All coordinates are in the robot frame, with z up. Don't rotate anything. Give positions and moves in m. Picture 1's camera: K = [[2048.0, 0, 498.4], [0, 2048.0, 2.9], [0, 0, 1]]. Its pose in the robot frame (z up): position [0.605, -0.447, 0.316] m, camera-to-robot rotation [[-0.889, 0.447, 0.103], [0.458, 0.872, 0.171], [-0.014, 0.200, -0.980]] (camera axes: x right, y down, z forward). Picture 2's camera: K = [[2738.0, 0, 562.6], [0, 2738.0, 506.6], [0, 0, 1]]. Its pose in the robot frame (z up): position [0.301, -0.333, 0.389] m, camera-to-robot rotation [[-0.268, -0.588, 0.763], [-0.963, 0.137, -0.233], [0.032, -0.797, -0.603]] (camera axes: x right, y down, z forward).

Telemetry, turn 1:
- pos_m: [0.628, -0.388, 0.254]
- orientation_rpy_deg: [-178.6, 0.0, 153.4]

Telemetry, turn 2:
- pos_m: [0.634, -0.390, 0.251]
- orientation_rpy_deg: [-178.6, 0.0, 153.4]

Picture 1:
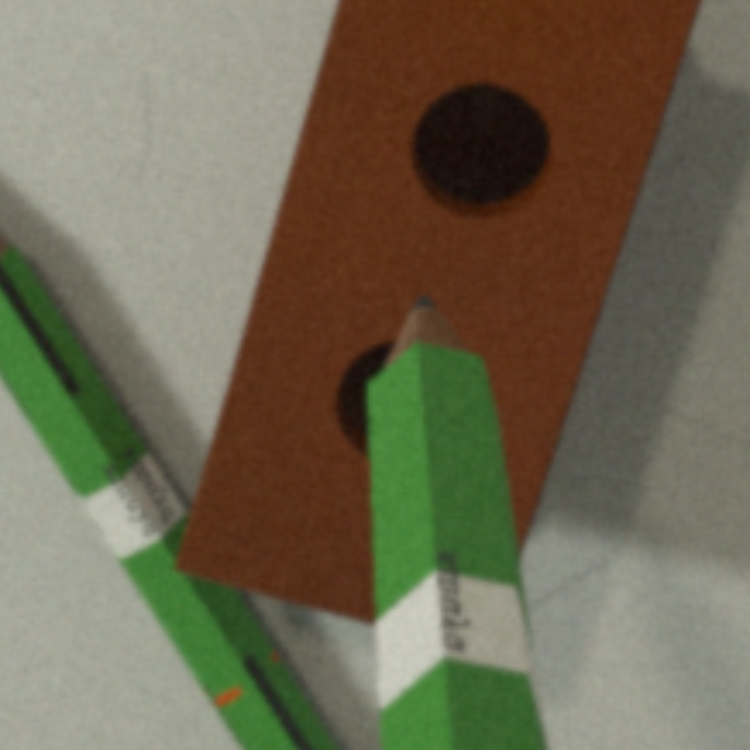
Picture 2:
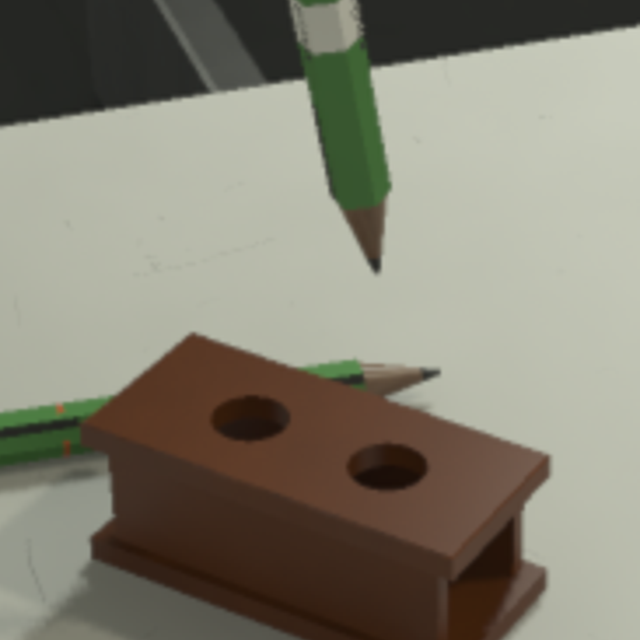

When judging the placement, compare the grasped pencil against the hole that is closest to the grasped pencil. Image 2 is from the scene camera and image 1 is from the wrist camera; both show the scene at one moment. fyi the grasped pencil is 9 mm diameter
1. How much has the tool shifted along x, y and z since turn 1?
[0.006, -0.002, -0.003]
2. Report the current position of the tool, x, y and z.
[0.634, -0.390, 0.251]
